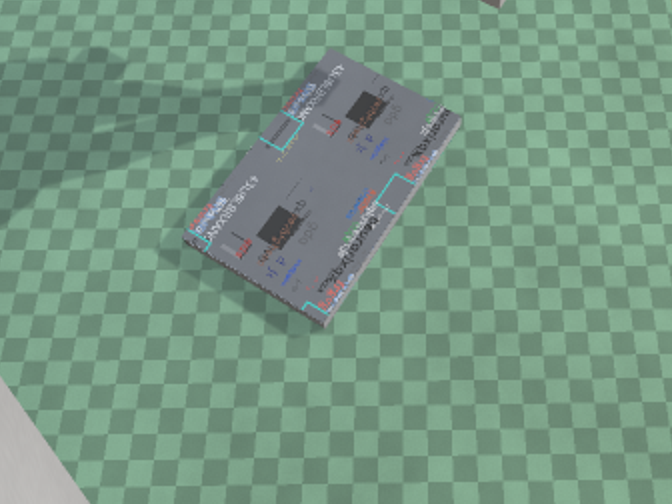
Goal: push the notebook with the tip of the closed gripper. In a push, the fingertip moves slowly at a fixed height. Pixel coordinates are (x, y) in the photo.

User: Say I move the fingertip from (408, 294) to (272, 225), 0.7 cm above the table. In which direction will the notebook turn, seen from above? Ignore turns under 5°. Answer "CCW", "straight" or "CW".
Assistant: CW
